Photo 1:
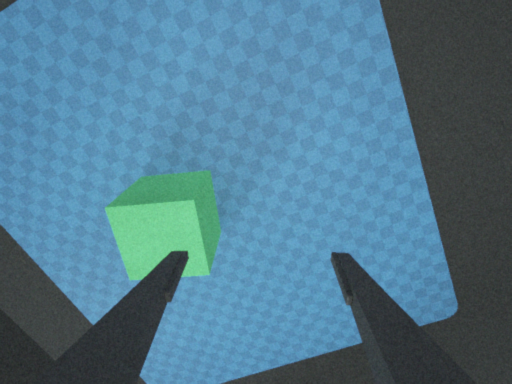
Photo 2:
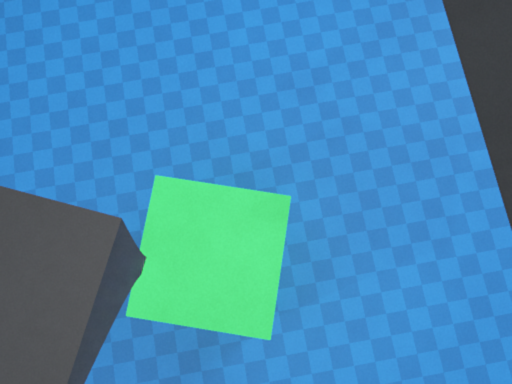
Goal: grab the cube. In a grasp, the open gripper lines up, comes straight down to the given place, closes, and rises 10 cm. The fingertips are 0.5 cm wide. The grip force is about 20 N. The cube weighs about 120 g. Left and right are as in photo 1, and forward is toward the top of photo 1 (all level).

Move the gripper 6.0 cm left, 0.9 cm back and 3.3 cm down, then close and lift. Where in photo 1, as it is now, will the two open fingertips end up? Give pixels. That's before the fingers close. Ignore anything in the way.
(108, 232) and (220, 233)

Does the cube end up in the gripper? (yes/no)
yes

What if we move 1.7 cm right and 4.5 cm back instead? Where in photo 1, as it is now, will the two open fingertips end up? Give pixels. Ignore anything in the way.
(226, 321) and (353, 323)

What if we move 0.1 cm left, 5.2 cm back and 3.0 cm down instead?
(205, 291) and (311, 293)

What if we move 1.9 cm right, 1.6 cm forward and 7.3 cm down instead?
(238, 175) and (338, 175)

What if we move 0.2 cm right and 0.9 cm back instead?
(194, 269) and (332, 271)

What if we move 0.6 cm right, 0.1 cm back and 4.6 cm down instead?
(215, 214) and (325, 215)

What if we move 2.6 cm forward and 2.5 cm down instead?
(195, 188) and (325, 189)
